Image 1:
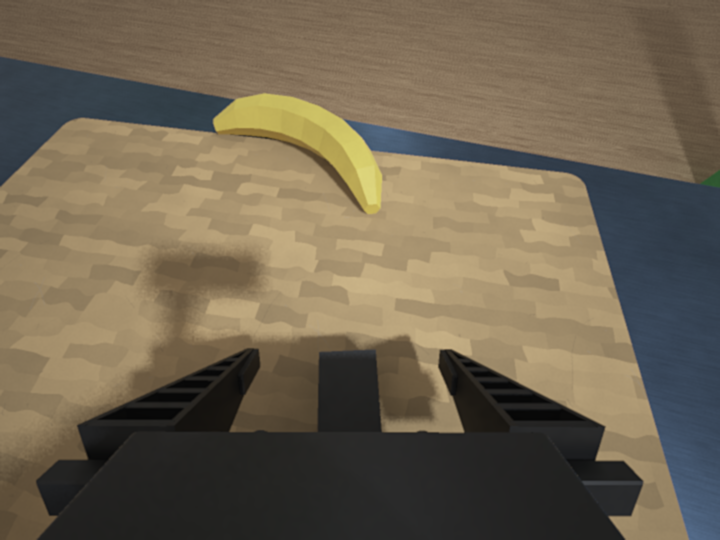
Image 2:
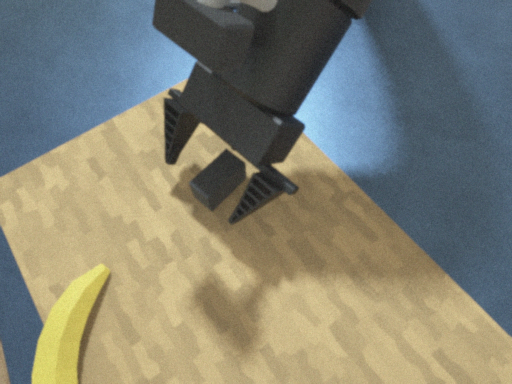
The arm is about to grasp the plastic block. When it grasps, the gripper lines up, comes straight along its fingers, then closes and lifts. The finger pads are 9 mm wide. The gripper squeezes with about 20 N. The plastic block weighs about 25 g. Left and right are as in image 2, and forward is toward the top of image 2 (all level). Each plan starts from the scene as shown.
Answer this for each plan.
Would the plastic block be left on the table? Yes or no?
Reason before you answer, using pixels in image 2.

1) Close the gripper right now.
Open fingertips: (171, 165) and (230, 219)
Their height above the table: 22 mm
Way in: clear.
The fingers overlap it by 11 mm from their tips.
Width at the pads: 22 mm
Once gripped, the pads press on it head-on.
Weight: about 25 g
Center of mass: (219, 180)
The pads can hold that.
Answer: No

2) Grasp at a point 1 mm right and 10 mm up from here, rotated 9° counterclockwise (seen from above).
Open fingertips: (165, 162) and (235, 209)
Their height above the table: 32 mm
Way in: clear.
Between the pads: nothing. They close 3 mm short of it.
Answer: Yes

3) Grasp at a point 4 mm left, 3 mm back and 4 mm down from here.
Open fingertips: (167, 170) and (225, 224)
Their height above the table: 19 mm
Way in: clear.
The fingers overlap it by 16 mm from their tips.
Width at the pads: 22 mm
Once gripped, the pads press on it head-on.
Weight: about 25 g
Center of mass: (219, 180)
The pads can hold that.
Answer: No

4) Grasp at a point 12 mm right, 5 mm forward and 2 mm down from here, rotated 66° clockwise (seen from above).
Open fingertips: (196, 225) and (231, 153)
Their height above the table: 20 mm
Way in: clear.
The fingers overlap it by 14 mm from their tips.
Width at the pads: 49 mm
Once gripped, the pads press on it about 10° from head-on.
Weight: about 25 g
Center of mass: (219, 180)
The pads can hold that.
Answer: No

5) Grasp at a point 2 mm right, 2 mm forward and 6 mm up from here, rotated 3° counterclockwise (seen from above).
Open fingertips: (170, 160) and (233, 212)
Their height above the table: 28 mm
Way in: clear.
The fingers overlap it by 2 mm from their tips.
Width at the pads: 22 mm
Once gripped, the pads press on it head-on.
Weight: about 25 g
Center of mass: (219, 180)
The pads can hold that.
Answer: No

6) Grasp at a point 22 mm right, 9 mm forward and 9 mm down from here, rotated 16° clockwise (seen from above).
Open fingertips: (208, 156) and (247, 220)
Their height above the table: 13 mm
Way in: clear.
The fingers overlap it by 24 mm from their tips.
Width at the pads: 23 mm
Once gripped, the pads press on it head-on.
Weight: about 25 g
Center of mass: (219, 180)
The pads can hold that.
Answer: No

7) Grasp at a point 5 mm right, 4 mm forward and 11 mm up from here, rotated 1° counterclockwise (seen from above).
Open fingertips: (174, 154) and (235, 209)
Their height above the table: 33 mm
Way in: clear.
Between the pads: nothing. They close 4 mm short of it.
Answer: Yes
